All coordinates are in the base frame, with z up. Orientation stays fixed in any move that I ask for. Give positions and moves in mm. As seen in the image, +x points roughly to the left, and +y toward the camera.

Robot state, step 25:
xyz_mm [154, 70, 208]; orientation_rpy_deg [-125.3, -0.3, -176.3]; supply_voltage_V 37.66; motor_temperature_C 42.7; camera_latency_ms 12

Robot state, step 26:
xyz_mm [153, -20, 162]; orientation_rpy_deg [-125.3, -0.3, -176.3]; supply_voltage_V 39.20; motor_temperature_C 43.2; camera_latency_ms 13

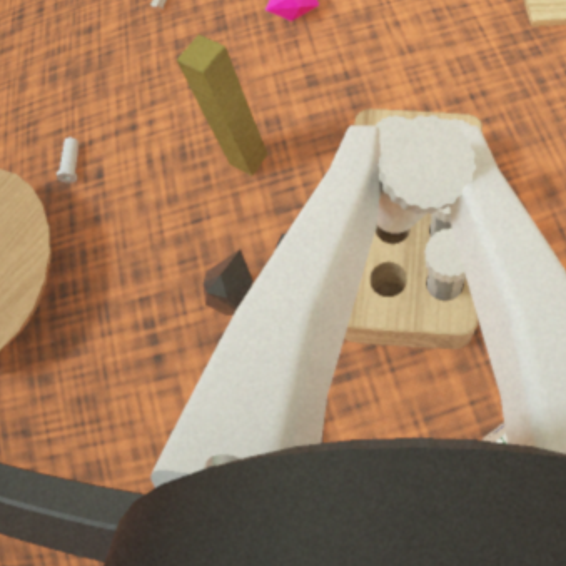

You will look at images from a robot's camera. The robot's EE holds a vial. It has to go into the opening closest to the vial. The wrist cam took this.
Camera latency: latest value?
13 ms

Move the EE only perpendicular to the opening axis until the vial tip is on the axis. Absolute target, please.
[158, -22, 162]

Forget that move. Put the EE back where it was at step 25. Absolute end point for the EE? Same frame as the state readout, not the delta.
[154, 70, 208]
